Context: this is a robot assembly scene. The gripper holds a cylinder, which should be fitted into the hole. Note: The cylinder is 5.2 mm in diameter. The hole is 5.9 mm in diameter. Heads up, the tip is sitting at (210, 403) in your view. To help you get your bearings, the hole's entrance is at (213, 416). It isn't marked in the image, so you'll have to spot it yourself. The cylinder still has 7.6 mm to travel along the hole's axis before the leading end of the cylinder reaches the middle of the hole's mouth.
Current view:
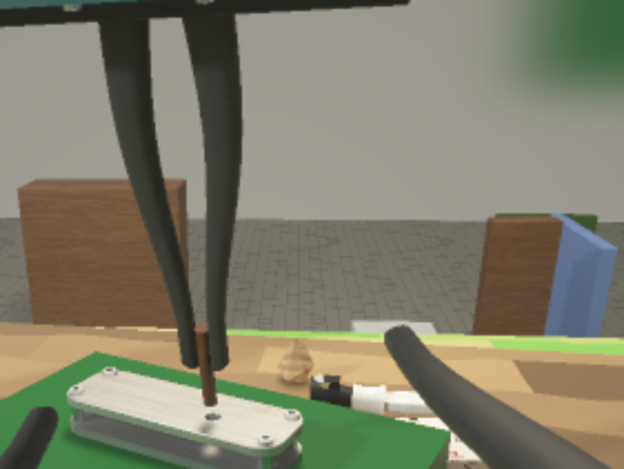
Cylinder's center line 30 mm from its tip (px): (202, 331)
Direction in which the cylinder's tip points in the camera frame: [0.09, 0.82, 0.56]
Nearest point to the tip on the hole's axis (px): (212, 398)
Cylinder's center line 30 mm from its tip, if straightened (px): (209, 324)
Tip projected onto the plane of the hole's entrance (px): (210, 421)

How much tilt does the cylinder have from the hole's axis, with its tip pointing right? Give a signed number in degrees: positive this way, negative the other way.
4.4

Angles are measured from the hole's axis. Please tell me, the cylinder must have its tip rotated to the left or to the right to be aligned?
To the left.

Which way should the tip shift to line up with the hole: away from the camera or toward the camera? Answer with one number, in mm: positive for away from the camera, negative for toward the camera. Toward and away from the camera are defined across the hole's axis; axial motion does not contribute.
4.0
